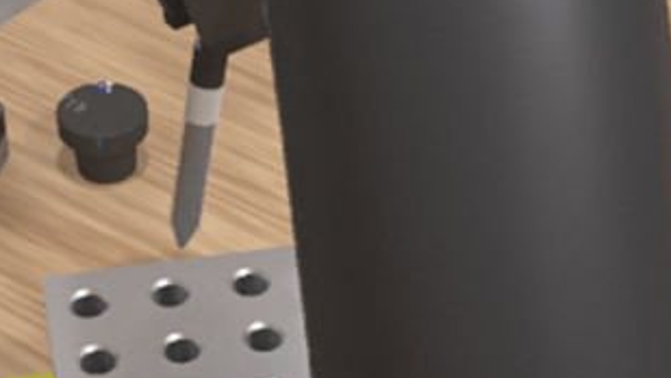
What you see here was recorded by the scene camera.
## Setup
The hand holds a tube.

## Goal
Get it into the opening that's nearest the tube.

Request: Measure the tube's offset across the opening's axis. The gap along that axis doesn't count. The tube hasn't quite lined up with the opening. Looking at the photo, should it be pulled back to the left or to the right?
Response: It should be pulled back to the left.
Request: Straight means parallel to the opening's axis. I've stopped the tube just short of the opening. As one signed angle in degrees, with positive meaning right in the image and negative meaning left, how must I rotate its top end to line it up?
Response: -9.7°
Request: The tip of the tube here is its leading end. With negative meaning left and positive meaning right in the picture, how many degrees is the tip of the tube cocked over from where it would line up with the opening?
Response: -9.7°
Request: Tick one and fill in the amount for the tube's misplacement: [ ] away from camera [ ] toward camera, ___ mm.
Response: Away from camera, 2.8 mm
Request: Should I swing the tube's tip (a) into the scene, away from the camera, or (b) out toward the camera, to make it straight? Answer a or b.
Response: a
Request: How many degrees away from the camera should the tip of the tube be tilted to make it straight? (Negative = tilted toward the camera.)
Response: 5.6°
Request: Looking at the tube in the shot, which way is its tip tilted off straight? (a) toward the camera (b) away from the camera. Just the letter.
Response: a
